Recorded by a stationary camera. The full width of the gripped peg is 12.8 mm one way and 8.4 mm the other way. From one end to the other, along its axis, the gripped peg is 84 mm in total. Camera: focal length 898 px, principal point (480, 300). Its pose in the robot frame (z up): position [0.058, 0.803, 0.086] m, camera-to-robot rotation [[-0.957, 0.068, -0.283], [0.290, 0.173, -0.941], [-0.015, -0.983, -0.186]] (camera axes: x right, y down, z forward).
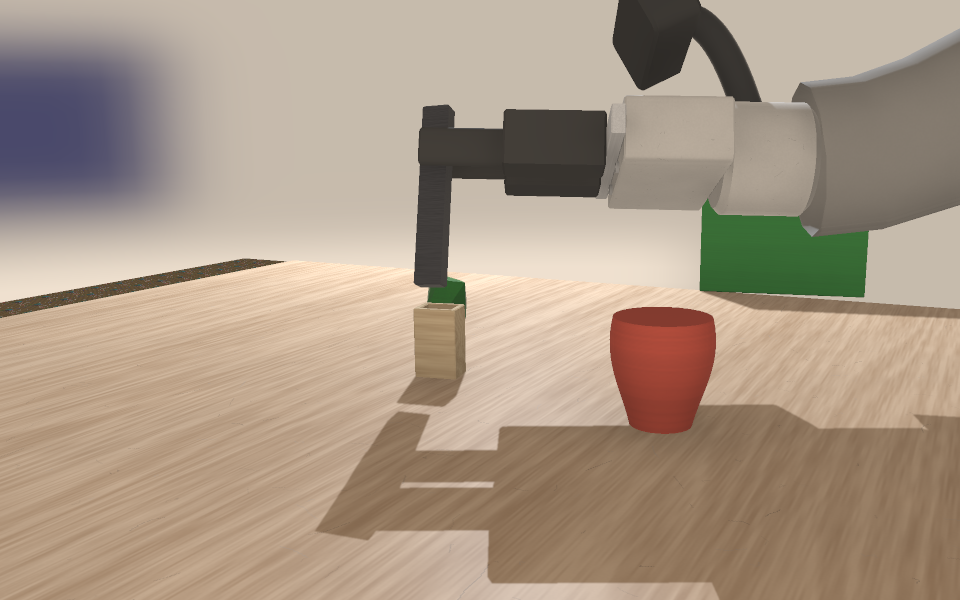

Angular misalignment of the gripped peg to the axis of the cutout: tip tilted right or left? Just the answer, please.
left
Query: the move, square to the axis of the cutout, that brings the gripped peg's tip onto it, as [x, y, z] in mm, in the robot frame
[-5.5, -6.4, 0.0]
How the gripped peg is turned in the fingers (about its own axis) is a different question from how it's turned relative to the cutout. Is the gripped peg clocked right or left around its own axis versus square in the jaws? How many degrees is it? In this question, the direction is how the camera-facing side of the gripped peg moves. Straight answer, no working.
left, 14 degrees
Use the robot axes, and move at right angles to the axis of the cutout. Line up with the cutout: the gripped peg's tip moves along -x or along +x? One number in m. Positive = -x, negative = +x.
0.0055
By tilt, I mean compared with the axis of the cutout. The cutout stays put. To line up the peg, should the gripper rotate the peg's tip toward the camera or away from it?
Rotate the tip 20° away from the camera.
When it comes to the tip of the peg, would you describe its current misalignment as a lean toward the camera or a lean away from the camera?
Toward
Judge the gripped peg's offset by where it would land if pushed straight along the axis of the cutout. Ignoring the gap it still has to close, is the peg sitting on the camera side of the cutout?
Yes
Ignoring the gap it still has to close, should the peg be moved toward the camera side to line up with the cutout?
No
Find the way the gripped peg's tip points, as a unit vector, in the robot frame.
[0.15, 0.31, -0.94]
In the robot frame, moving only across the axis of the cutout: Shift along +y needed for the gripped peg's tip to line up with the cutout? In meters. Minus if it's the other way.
-0.0064
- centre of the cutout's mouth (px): (439, 306)
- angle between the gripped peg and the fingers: 90 degrees
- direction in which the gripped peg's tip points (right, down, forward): [-0.04, 0.99, -0.16]
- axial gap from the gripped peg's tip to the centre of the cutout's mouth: 0.0108 m
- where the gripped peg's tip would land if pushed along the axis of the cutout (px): (430, 309)
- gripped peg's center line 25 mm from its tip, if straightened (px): (428, 230)
